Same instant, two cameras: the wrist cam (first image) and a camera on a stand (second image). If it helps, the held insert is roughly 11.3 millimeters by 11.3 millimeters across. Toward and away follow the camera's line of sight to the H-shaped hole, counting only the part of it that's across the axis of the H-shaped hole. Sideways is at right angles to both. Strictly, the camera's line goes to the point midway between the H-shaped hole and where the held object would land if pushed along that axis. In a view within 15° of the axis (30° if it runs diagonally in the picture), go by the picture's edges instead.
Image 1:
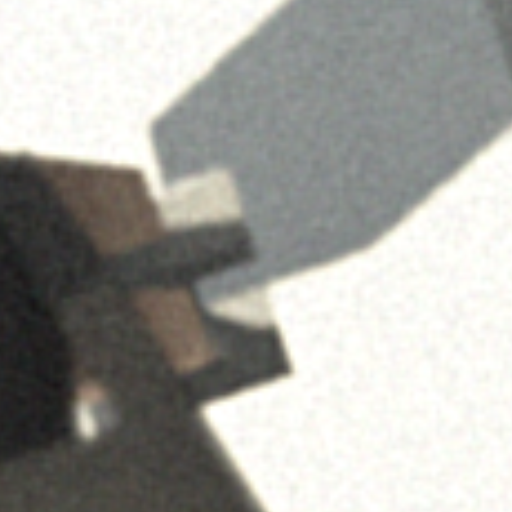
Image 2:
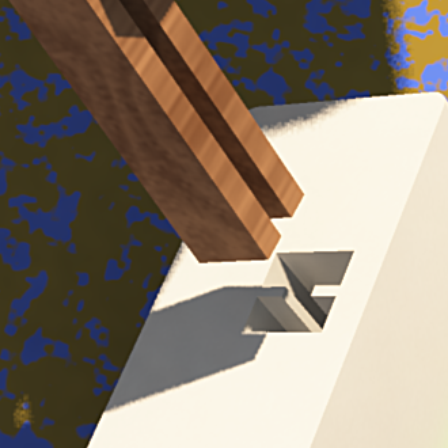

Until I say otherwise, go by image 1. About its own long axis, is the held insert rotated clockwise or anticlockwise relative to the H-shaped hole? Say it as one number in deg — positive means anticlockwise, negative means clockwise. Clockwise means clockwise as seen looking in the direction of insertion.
0
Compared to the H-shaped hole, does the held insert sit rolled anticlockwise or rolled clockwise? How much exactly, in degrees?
0°
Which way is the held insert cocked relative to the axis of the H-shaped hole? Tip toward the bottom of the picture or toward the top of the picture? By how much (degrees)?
up, 5°
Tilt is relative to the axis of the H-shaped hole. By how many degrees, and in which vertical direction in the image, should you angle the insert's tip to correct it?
5° down
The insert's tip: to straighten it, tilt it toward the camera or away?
Toward, by 5°.
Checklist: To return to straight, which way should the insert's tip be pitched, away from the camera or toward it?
The tip should be pitched 5° toward the camera.
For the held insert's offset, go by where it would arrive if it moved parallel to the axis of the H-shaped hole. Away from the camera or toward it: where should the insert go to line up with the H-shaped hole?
Toward it
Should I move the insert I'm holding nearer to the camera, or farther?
I should move it nearer.
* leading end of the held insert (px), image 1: (84, 296)
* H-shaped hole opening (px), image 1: (162, 308)
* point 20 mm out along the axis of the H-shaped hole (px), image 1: (61, 278)
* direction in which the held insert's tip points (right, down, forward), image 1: [0.31, 0.05, 0.95]
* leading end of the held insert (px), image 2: (251, 228)
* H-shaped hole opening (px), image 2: (298, 291)
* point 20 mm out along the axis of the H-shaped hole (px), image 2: (219, 196)
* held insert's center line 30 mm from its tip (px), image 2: (130, 55)
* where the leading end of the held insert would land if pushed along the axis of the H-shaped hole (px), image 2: (303, 290)
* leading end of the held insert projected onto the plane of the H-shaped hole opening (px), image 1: (149, 314)
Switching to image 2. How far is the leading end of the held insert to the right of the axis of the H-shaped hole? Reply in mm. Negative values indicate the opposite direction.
1
